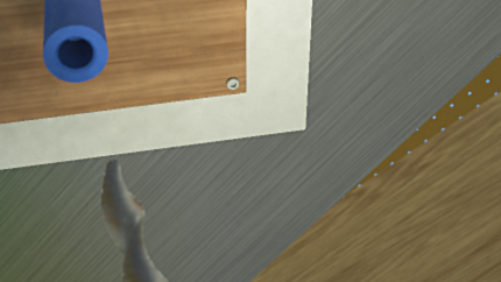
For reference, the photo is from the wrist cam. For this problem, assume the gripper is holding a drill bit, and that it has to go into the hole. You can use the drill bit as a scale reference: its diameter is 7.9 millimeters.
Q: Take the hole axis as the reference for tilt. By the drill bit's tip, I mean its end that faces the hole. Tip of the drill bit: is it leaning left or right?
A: Left.
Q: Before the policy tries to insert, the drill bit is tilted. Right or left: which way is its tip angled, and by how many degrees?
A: Left, 7 degrees
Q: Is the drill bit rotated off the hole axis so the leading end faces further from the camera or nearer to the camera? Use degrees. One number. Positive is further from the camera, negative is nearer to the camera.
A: -1
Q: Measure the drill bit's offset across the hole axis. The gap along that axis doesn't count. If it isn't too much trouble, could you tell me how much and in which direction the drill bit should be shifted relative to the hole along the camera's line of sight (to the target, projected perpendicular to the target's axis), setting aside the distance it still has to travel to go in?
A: 5 mm toward the camera
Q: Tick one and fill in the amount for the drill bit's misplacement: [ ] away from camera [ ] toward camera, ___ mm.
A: Away from camera, 5 mm
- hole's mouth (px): x=75, y=54
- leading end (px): x=112, y=174
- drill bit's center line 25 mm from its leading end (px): x=140, y=266
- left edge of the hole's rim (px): x=57, y=56
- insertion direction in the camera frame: [-0.12, -0.47, 0.88]
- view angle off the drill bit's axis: 41 degrees
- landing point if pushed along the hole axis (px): x=99, y=69
